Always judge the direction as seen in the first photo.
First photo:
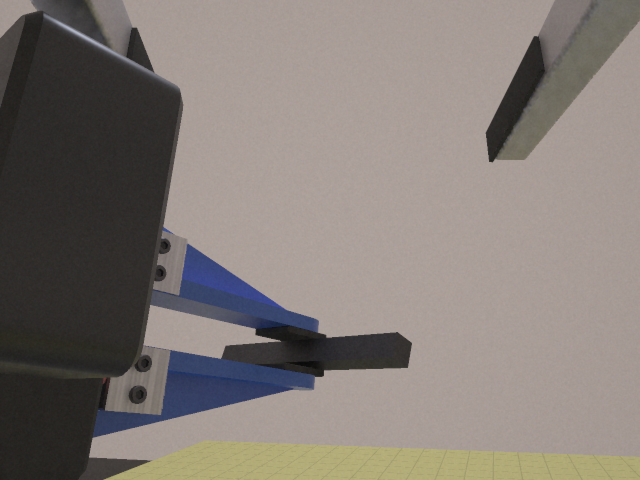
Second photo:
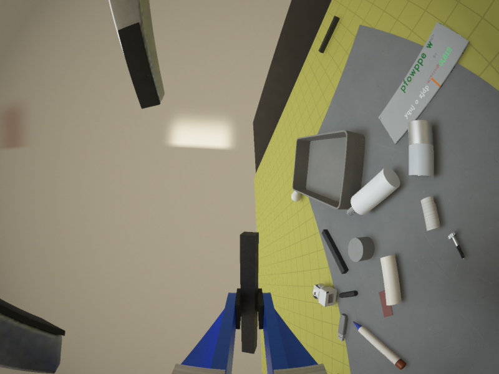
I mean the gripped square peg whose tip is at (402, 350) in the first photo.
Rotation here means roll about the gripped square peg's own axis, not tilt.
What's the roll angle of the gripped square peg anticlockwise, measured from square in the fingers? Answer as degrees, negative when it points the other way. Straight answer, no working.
-15

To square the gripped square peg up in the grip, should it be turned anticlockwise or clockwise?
Anticlockwise
